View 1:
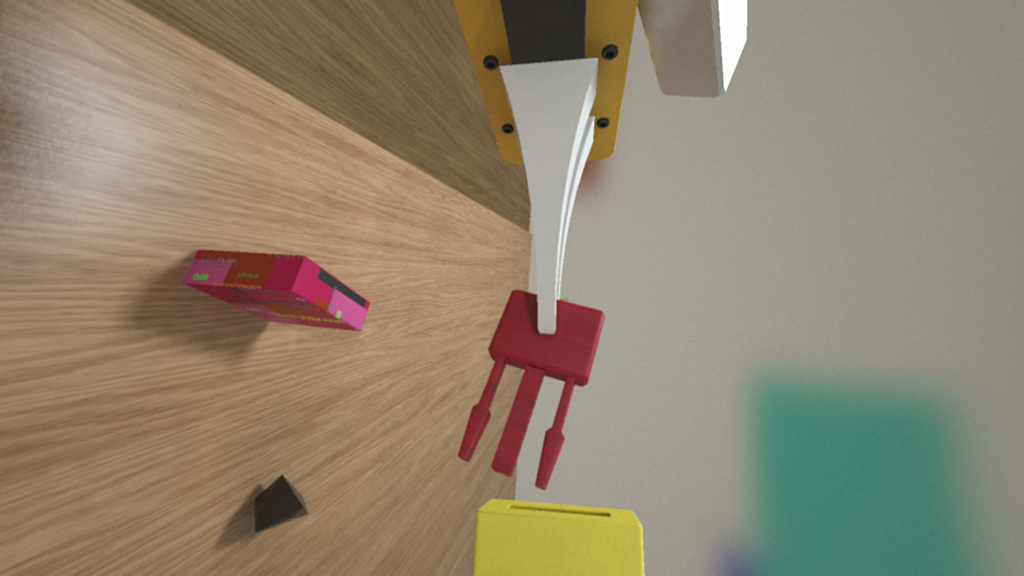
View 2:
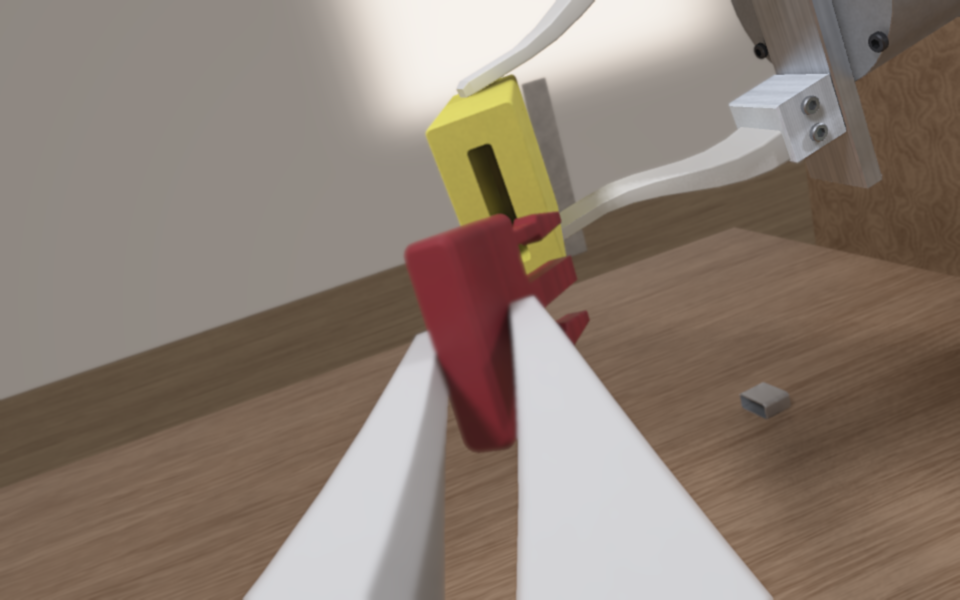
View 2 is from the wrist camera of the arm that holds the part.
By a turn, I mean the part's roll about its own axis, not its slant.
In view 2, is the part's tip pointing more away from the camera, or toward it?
away
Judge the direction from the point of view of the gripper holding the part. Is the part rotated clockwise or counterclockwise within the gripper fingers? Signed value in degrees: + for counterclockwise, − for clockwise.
-3
